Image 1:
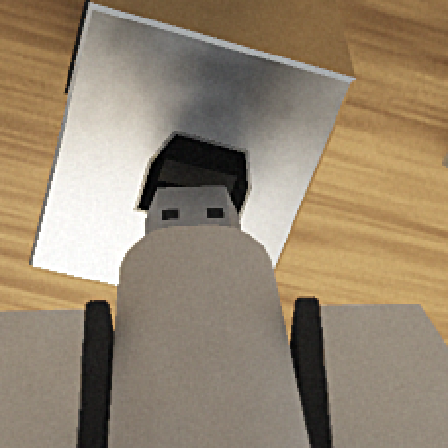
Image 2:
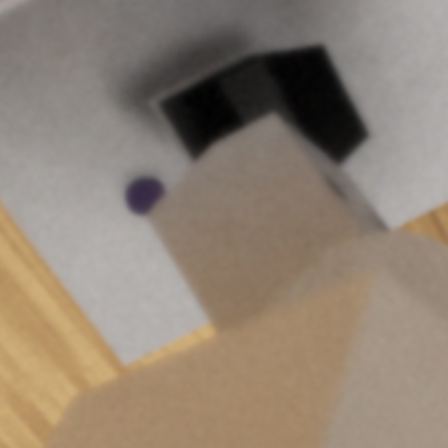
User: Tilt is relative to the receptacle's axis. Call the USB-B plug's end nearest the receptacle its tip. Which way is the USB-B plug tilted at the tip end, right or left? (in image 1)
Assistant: Left
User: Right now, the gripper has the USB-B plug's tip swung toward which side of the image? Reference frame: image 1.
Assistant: Left
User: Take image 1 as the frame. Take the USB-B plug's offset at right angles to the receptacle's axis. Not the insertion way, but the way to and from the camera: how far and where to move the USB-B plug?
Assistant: 2 mm closer to the camera
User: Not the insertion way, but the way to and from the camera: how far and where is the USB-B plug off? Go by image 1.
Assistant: 2 mm too far from the camera
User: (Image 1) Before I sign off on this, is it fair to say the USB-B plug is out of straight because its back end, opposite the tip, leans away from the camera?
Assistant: No
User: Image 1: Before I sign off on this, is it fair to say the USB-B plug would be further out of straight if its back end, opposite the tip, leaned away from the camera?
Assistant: No
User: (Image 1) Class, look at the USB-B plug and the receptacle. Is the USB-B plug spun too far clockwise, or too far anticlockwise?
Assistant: anticlockwise
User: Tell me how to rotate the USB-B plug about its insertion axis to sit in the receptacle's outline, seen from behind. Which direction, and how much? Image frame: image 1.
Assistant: Clockwise, 17 degrees
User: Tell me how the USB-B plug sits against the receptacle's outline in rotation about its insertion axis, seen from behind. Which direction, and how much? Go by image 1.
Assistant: Counterclockwise, 17 degrees
